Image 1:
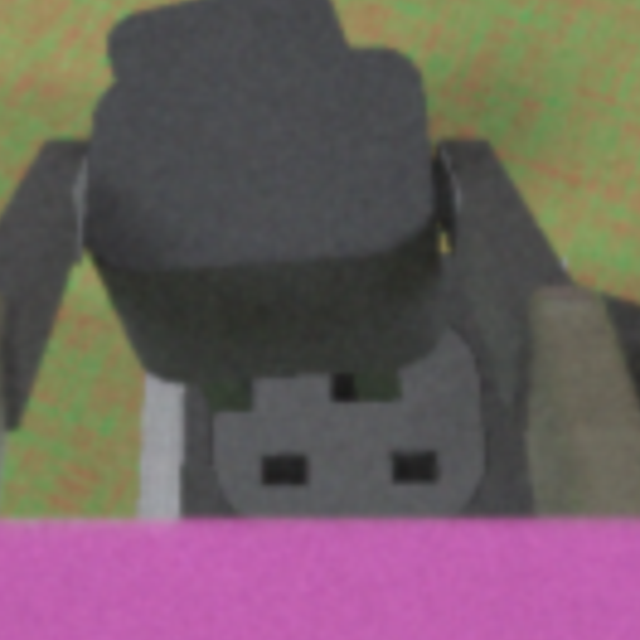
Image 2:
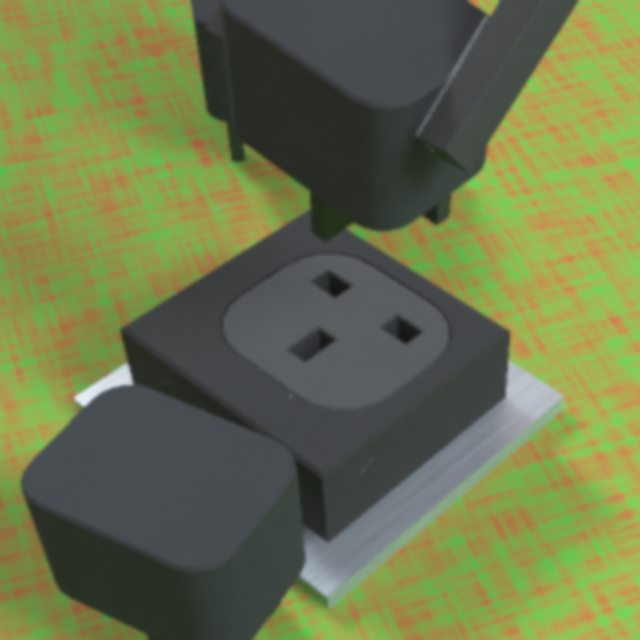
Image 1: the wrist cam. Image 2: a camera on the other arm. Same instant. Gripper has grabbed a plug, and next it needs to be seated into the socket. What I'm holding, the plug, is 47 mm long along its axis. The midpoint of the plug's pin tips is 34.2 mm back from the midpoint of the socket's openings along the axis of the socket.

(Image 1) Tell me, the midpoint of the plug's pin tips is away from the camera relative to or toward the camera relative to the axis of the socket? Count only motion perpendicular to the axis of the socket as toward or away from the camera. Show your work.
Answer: Image 1: bottom at (305, 340), socket at (347, 415)
Image 2: bottom at (359, 210), socket at (336, 327)
Let g be the gap along the axis, d the offset away from image 1's camera, and s the offset to the right in image 1
s ≈ -6.1 mm
In image 1 it looks 11.3 mm out along the axis: 0.41 g + 0.91 d + 0.03 s = 11.3
In image 2 it looks 23.1 mm out along the axis: 0.73 g - 0.47 d + 0.5 s = 23.1
Solving: g = 34.1 mm, d = -2.7 mm
Final answer: toward

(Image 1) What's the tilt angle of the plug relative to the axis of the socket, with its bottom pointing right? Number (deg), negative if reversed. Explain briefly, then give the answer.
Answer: Bottom at (305, 340)
30 mm back along its center line: (275, 229)
If it were straight, that would be at (298, 239)
The difference has a component of 22.9 px left
At about 7.42 px/mm, that's 22.9 / 7.42 = 3.1 mm
Its back end leans asin(3.1 / 30) = 6° that way, so its bottom points right
Final answer: 6

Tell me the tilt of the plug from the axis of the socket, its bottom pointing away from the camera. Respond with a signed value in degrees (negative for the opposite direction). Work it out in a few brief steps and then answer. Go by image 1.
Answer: If it were straight, the plug would be seen about 27° from end-on
It's seen about 31° from end-on
Its back end leans 31 - 27 = 4° away from the camera, so its bottom points toward the camera
Final answer: -4
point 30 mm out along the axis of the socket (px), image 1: (345, 335)
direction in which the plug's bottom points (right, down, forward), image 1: [0.16, 0.59, 0.79]
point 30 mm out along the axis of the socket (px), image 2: (329, 219)
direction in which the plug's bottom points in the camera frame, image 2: [-0.09, 0.55, 0.83]
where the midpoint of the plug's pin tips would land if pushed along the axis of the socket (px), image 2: (364, 333)
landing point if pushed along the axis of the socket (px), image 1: (312, 431)
